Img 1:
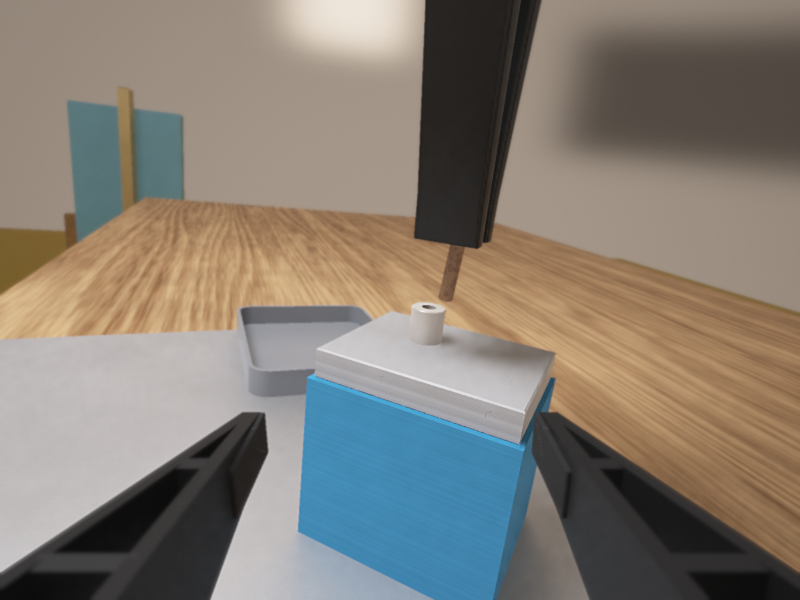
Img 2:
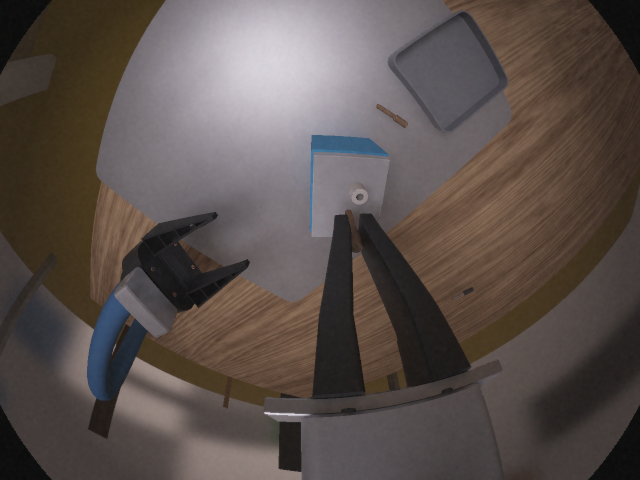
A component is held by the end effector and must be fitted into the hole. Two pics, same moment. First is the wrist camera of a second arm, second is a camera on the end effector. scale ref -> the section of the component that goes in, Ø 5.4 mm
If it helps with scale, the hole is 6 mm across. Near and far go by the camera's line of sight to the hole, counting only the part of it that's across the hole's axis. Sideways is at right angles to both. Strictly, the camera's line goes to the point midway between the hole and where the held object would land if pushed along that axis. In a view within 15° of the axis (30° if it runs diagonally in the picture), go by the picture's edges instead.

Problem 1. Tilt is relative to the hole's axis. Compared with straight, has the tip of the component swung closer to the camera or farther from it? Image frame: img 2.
closer
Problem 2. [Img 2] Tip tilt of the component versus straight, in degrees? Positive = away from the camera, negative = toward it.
-4.5°
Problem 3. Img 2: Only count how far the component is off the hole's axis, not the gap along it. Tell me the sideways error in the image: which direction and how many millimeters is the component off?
Left, 12.3 mm
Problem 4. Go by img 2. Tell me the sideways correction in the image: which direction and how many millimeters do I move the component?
Right, 12.3 mm
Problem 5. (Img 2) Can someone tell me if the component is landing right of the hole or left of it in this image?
It's landing left of it.
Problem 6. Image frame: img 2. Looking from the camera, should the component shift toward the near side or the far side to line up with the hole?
Near side
